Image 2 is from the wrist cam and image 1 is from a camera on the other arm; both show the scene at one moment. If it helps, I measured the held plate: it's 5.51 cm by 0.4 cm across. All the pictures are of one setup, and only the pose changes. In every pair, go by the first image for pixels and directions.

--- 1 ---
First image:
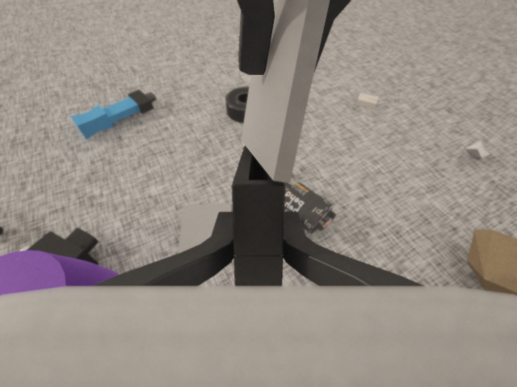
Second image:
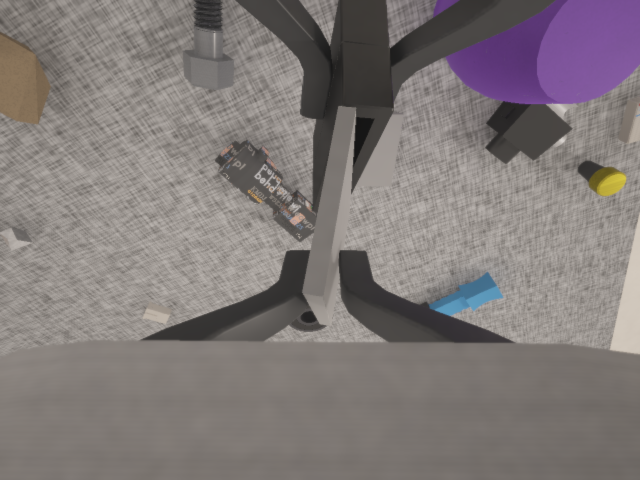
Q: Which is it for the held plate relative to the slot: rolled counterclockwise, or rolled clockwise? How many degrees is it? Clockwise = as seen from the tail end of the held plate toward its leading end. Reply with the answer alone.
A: counterclockwise, 11 degrees
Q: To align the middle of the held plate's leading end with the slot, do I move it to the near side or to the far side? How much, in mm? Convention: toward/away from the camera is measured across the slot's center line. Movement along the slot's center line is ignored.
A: far side, 5 mm
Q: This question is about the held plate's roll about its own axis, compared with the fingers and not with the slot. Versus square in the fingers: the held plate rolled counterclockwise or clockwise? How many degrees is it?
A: counterclockwise, 2 degrees
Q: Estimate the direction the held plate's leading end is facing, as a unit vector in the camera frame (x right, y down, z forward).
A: [-0.17, 0.94, 0.31]

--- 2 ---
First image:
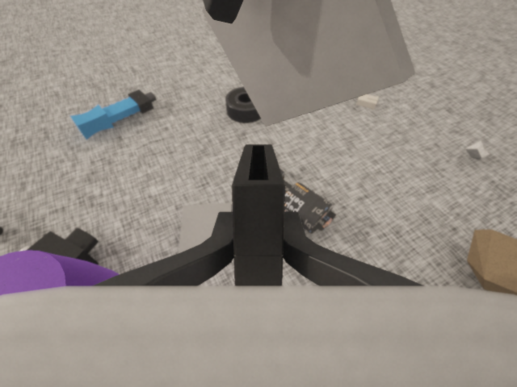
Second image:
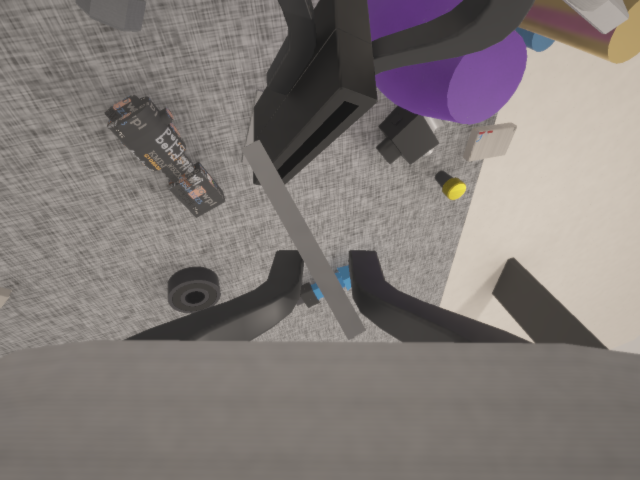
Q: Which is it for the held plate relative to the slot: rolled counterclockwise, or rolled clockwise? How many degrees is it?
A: counterclockwise, 31 degrees
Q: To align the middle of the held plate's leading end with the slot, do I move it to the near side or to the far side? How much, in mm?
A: far side, 7 mm
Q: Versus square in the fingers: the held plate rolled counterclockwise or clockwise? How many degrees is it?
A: clockwise, 4 degrees
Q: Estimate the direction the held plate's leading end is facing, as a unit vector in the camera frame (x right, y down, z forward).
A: [0.50, 0.81, 0.31]

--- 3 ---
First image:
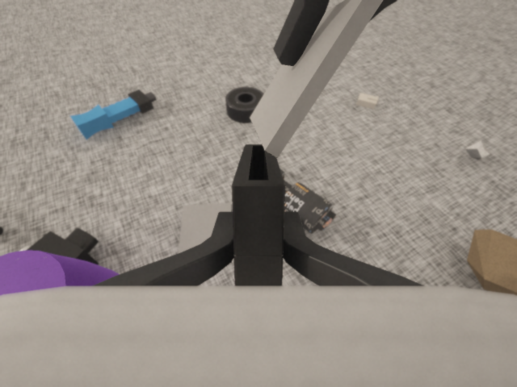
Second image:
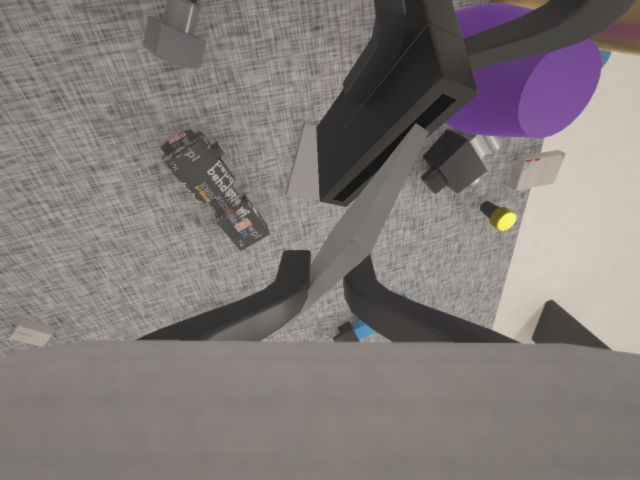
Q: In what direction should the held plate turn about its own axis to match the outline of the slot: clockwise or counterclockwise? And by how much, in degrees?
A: clockwise, 7 degrees
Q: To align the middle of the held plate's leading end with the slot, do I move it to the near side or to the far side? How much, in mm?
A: near side, 6 mm
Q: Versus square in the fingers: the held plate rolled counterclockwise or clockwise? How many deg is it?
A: clockwise, 24 degrees
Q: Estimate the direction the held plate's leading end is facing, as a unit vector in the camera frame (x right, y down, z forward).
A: [-0.53, 0.79, 0.29]

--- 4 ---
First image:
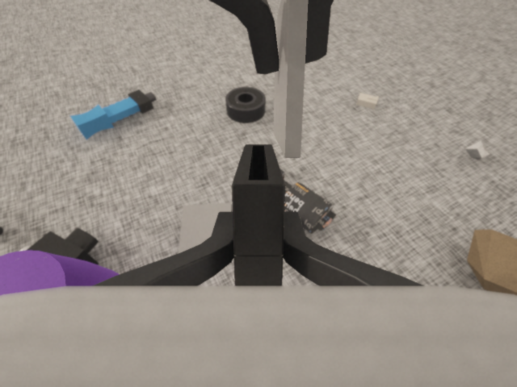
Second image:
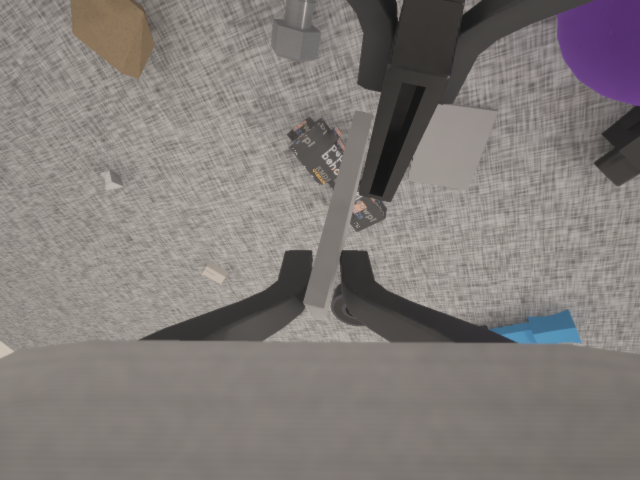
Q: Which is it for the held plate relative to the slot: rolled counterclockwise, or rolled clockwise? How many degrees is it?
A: 0 degrees
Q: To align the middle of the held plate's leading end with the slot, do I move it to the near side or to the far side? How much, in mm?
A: near side, 6 mm
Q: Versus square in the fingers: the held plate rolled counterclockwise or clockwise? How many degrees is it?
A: 0 degrees
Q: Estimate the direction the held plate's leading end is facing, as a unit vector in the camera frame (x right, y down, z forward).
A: [0.00, 0.95, 0.31]
